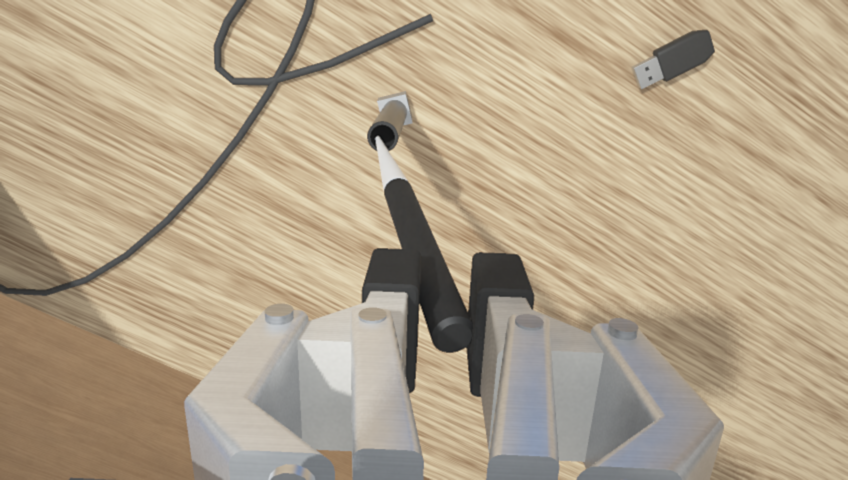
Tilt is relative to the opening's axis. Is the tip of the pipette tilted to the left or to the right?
The tip is tilted to the left.
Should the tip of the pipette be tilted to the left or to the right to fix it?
The tip should be tilted to the right.
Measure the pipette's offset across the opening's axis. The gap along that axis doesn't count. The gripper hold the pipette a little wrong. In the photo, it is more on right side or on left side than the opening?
Left side
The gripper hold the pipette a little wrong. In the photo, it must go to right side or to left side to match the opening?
Right side
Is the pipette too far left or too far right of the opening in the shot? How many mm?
Left, 1.8 mm
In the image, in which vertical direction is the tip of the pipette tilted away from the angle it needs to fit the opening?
Up
